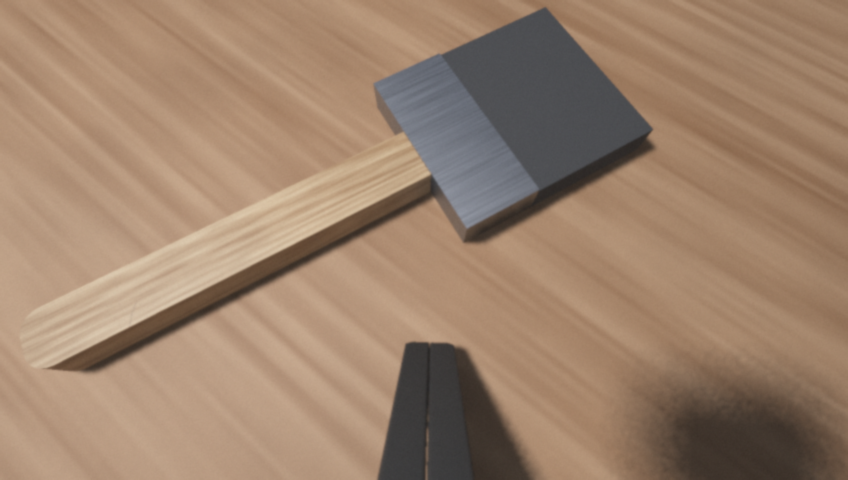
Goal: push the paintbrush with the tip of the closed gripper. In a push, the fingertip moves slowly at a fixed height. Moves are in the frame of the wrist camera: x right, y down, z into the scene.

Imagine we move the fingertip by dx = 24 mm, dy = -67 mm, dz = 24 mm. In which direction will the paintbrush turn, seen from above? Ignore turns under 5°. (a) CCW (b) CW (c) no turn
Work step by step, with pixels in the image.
The push goes from (429, 349) to (497, 136).
In the image, it goes mostly up.
The center of mass is at (416, 162).
The push's line passes right of the center of mass.
Pushing up, right of the center of mass, turns it counterclockwise.
Answer: a
